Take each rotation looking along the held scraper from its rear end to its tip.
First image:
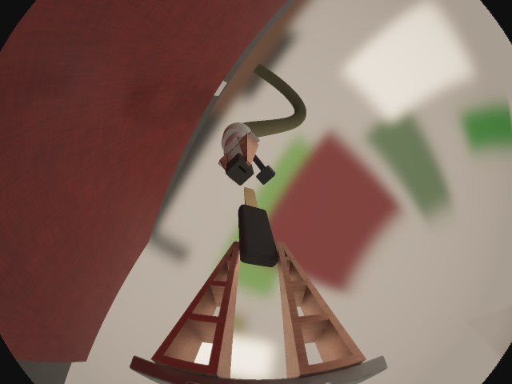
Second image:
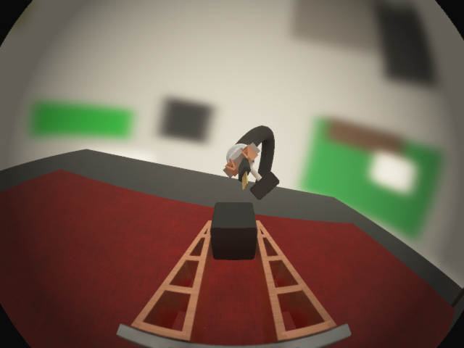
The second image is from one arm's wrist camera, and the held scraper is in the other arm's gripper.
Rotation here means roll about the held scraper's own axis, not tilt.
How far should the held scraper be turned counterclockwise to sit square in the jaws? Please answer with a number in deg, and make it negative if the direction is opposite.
21.3

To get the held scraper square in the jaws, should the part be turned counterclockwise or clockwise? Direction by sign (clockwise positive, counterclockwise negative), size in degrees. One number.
-21.3
